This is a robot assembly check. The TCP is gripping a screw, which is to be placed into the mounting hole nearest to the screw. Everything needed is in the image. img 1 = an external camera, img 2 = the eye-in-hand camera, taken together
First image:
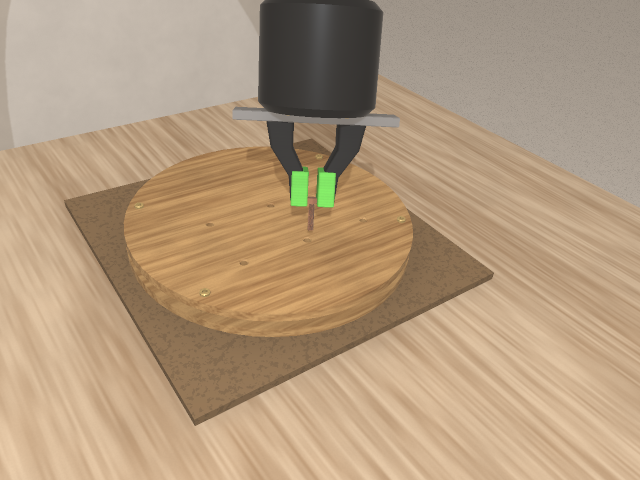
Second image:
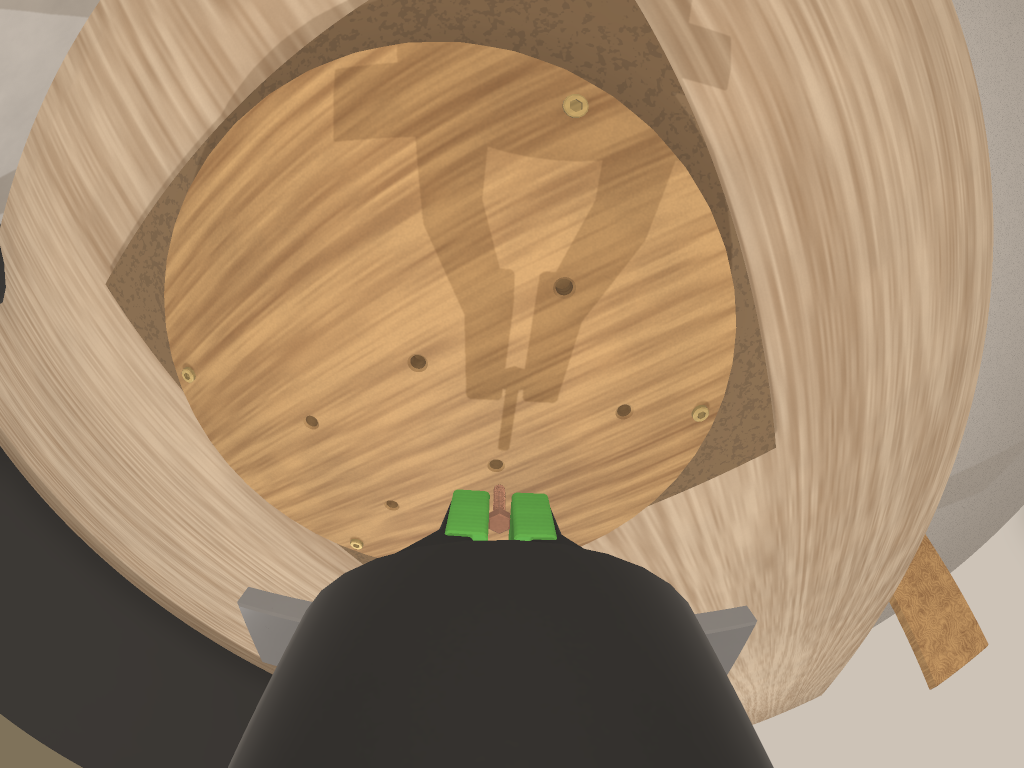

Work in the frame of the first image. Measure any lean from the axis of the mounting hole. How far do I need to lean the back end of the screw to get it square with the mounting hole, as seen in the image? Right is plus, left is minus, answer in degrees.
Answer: 1.7°
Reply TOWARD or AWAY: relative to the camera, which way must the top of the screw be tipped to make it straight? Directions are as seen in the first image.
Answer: TOWARD
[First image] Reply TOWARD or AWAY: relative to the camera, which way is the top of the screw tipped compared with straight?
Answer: AWAY
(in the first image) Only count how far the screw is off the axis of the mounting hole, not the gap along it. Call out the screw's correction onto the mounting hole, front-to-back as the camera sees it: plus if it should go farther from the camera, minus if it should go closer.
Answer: +2 mm
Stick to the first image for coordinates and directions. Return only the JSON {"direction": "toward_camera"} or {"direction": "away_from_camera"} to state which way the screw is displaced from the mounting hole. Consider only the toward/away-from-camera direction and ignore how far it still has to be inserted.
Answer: {"direction": "toward_camera"}
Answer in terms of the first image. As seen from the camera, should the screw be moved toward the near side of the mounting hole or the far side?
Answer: far
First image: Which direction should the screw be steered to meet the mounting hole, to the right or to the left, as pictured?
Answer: It should be steered to the left.
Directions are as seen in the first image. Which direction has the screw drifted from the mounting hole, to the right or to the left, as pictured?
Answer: It has drifted to the right.
